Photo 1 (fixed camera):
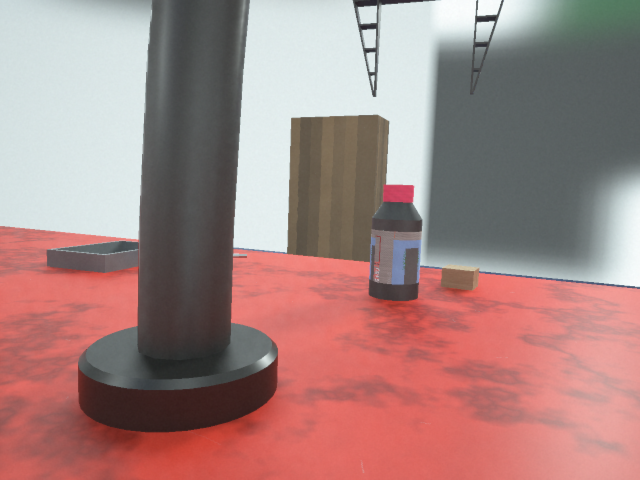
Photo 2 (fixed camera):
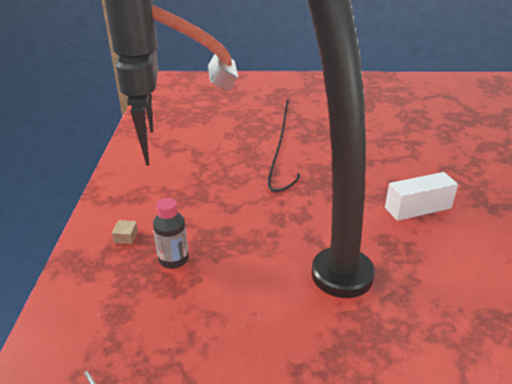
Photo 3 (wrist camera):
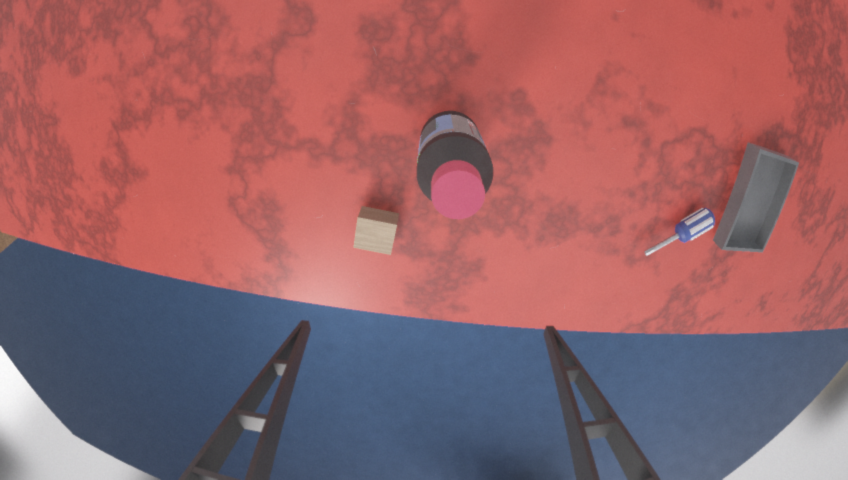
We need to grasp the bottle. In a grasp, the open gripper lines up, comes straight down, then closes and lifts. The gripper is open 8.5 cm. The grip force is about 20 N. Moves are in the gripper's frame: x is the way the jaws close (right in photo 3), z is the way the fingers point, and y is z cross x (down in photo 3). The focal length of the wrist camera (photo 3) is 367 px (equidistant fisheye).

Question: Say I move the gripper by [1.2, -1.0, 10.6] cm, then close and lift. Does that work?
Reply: Yes

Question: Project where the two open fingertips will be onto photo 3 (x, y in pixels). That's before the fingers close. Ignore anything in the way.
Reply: [377, 181] and [522, 185]

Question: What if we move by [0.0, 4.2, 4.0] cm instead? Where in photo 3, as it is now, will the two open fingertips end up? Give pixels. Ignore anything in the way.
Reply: [344, 327] and [509, 331]

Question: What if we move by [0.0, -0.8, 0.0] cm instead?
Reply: [306, 309] and [549, 314]

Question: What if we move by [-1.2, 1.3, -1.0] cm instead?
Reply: [281, 364] and [511, 374]

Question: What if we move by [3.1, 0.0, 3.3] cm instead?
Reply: [401, 273] and [591, 274]
